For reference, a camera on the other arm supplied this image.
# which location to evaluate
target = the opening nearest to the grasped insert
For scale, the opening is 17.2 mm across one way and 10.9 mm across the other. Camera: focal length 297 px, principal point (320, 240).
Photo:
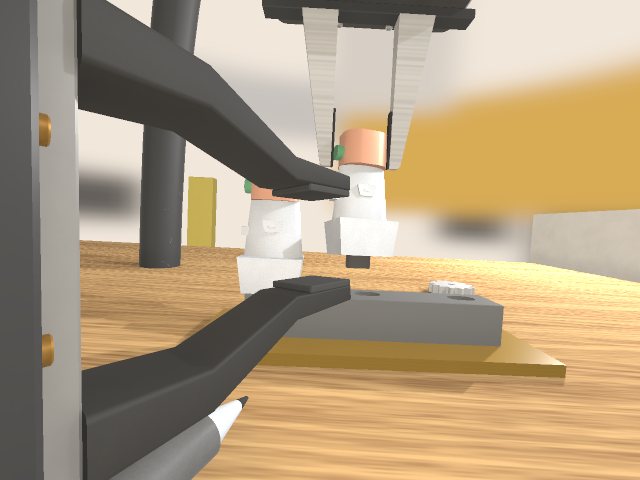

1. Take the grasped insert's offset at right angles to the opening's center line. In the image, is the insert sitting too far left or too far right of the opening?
Left

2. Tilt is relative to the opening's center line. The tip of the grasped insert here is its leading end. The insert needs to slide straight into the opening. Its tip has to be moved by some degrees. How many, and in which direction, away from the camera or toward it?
6 degrees, away from the camera.

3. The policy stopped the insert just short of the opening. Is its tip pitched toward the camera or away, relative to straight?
Its tip is pitched toward the camera.

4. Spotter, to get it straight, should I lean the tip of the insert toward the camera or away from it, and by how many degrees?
Away from the camera, 6°
